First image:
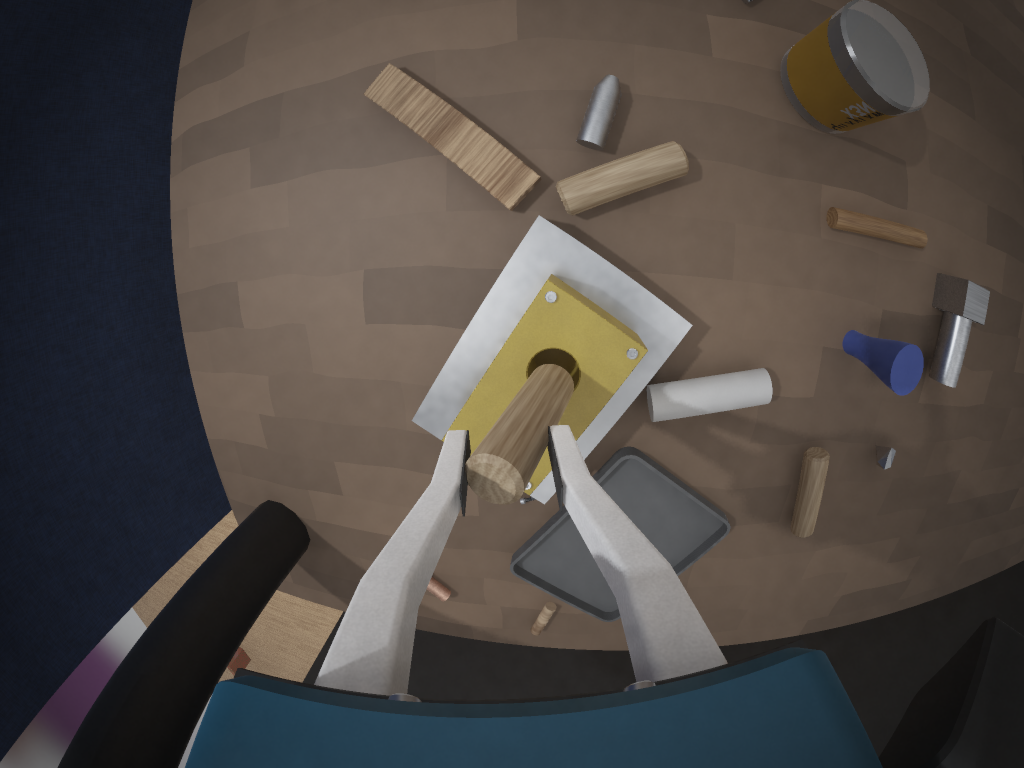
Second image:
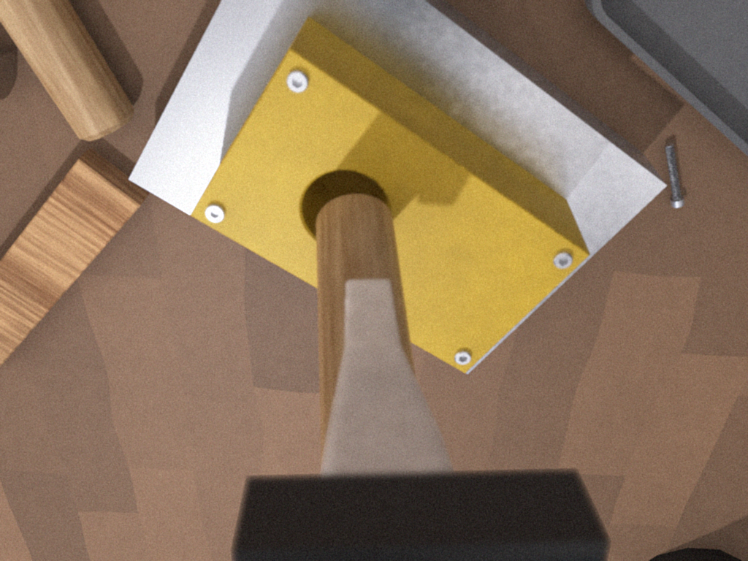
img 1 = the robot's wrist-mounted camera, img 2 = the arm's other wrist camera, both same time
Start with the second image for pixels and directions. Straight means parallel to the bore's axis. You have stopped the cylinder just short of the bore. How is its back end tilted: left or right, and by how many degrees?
Right, 9°

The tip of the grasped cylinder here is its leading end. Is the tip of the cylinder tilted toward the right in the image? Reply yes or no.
no

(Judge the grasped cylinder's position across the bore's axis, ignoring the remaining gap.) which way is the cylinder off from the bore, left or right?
right

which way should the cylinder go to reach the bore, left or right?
left

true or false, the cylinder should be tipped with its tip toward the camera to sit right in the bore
false

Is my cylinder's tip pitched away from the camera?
No.
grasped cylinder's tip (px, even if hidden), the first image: [553, 382]
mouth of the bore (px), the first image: [553, 374]
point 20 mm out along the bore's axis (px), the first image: [551, 389]
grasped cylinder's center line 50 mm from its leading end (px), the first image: [515, 443]
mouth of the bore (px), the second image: [345, 211]
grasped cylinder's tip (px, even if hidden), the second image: [354, 219]
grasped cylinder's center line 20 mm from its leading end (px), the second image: [358, 272]
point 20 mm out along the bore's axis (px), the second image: [338, 249]
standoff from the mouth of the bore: 4.1 mm
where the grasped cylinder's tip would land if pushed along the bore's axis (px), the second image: [355, 212]
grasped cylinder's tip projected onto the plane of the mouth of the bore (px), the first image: [553, 379]
